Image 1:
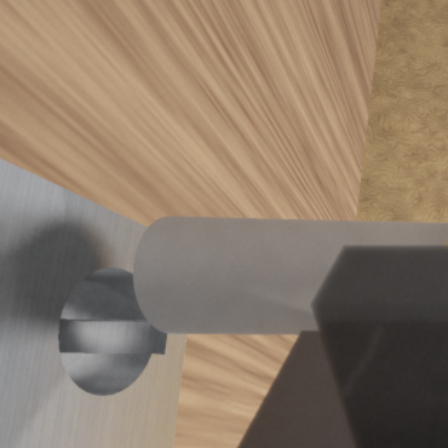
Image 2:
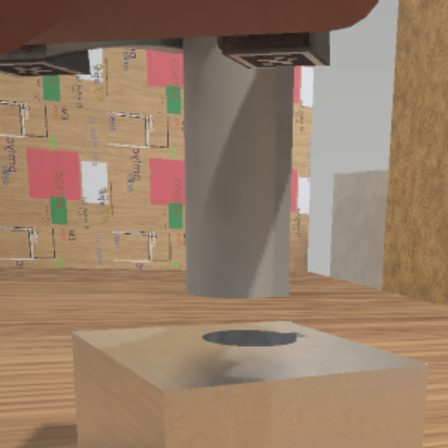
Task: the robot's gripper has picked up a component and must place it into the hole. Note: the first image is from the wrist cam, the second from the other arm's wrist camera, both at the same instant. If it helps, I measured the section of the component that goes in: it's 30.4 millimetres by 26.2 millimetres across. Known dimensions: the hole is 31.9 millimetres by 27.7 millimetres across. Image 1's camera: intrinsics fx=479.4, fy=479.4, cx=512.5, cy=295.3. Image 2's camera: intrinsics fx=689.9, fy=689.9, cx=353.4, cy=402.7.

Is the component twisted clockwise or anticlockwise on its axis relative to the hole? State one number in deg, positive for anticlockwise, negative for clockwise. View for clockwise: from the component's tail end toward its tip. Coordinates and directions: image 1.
-27

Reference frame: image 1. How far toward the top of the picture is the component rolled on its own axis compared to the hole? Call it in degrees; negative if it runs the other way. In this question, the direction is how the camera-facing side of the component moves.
+27

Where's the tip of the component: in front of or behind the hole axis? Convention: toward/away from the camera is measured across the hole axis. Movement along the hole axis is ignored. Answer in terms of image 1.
Behind

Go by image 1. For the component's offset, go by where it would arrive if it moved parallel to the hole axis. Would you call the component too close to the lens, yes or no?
No

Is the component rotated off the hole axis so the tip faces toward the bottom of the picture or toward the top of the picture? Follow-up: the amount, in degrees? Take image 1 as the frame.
0 degrees
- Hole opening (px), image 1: [114, 331]
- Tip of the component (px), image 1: [175, 275]
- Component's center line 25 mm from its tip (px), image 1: [290, 277]
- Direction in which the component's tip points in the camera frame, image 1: [-1.00, -0.02, -0.07]
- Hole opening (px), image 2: [250, 337]
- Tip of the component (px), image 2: [230, 293]
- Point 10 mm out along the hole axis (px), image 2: [250, 303]
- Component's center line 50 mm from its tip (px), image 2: [231, 115]
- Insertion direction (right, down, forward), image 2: [-0.05, 0.96, 0.26]
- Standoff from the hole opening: 11 mm
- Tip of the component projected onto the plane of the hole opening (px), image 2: [230, 330]
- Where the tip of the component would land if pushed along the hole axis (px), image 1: [121, 274]

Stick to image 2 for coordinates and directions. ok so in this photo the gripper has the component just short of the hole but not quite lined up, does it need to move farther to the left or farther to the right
farther to the right

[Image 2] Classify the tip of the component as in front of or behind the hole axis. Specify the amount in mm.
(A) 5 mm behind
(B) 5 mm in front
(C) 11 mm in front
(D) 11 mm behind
D

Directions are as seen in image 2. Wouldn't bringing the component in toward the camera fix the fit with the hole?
Yes

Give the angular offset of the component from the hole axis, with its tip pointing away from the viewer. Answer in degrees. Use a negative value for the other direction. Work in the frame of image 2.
0
